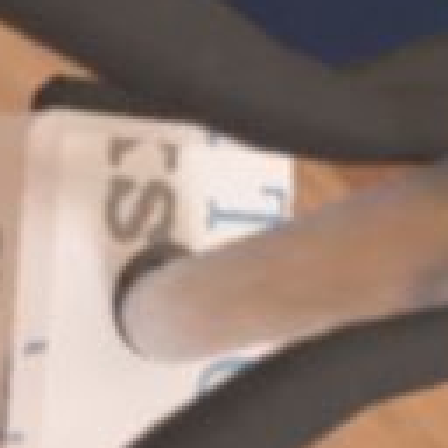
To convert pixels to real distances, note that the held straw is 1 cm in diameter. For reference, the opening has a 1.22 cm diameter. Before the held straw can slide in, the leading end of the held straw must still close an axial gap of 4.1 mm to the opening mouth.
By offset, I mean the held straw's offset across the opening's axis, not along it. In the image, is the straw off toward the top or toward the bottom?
Bottom

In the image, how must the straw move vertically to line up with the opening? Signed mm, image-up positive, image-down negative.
+1 mm

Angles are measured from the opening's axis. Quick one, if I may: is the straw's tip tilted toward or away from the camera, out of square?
Away

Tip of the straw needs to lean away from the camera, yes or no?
No

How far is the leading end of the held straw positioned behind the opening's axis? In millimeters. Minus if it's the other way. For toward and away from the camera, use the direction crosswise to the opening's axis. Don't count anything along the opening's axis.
-2

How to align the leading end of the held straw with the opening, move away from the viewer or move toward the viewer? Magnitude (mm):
2 mm away

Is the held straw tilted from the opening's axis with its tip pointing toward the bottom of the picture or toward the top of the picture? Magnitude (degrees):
7 degrees down

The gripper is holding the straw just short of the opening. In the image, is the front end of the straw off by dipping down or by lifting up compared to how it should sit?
down

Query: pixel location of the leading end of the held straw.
(173, 314)

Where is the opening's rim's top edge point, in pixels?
(171, 241)

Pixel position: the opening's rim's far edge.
(217, 304)

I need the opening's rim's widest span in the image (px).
120

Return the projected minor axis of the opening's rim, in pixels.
105

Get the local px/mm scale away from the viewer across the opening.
8.7

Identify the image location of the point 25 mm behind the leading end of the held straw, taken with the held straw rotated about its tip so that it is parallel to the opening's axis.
(333, 324)

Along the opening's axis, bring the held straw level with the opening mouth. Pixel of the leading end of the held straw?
(150, 313)
